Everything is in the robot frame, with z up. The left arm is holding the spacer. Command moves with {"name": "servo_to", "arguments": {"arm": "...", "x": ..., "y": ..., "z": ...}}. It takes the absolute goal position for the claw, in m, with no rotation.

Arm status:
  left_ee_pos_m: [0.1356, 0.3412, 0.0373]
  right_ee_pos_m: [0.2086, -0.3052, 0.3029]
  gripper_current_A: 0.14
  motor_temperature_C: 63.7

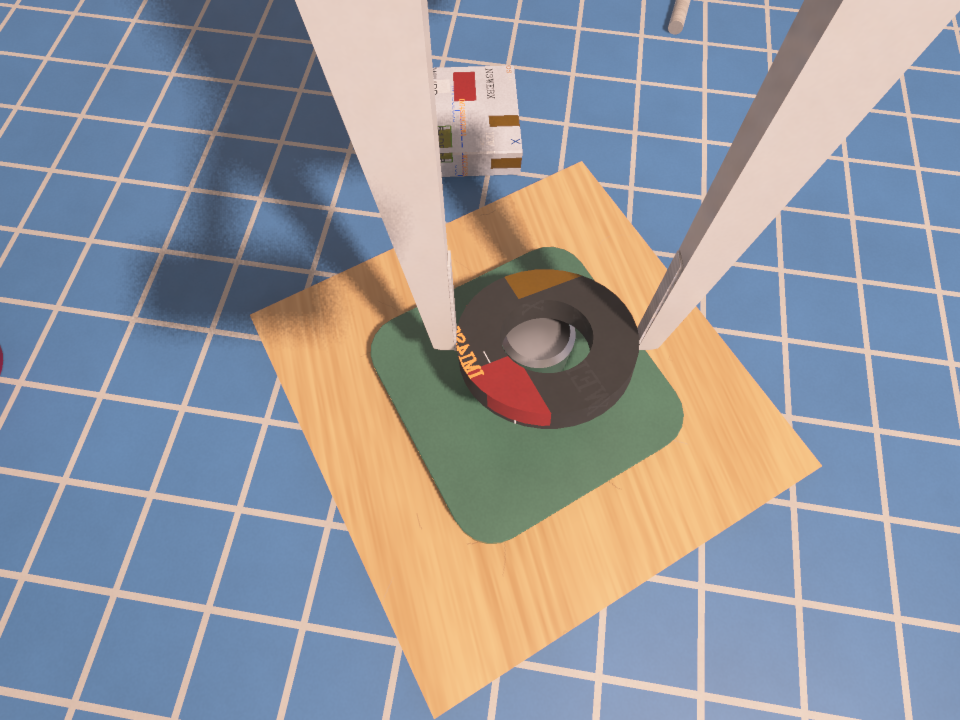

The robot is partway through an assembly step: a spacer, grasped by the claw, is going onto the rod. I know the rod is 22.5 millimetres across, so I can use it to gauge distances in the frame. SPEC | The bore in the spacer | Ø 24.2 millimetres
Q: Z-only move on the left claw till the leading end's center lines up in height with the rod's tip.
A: {"name": "servo_to", "arguments": {"arm": "left", "x": 0.1356, "y": 0.3412, "z": 0.0304}}
